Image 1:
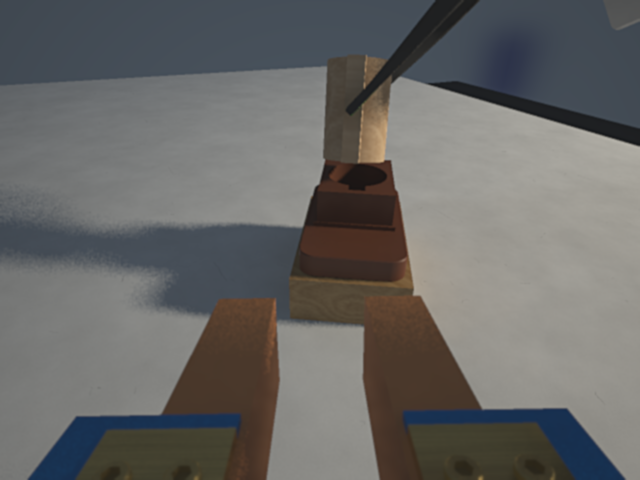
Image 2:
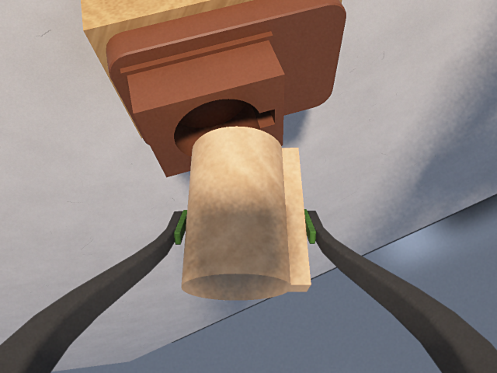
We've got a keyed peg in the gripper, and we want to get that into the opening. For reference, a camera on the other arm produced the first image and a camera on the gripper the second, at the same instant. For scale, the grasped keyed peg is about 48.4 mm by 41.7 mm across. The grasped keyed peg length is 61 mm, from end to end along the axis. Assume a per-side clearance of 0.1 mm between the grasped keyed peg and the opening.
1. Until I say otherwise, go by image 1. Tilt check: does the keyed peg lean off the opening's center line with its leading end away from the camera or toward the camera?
toward
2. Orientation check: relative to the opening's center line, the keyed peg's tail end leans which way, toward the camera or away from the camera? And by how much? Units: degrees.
away, 15 degrees
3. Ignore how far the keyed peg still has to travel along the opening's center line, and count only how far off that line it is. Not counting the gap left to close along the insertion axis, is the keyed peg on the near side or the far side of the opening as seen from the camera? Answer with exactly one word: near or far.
near
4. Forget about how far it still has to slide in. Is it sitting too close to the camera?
Yes
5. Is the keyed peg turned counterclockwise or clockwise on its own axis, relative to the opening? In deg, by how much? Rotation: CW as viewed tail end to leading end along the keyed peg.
clockwise, 4 degrees
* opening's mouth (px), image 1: (357, 174)
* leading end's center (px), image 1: (353, 159)
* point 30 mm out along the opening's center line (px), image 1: (360, 132)
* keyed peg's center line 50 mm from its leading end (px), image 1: (358, 80)
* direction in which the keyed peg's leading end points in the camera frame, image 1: [-0.04, 0.95, 0.29]
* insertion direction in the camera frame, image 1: [-0.02, 0.84, 0.54]
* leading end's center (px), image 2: (237, 154)
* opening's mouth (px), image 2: (218, 131)
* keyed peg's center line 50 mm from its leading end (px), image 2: (236, 259)
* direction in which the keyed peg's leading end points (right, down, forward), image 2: [-0.01, -0.87, 0.49]
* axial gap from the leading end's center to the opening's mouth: 12.8 mm
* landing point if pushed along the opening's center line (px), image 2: (230, 133)
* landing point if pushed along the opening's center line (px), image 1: (352, 176)
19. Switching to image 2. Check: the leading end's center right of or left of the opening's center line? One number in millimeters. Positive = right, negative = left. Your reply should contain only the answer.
5.1
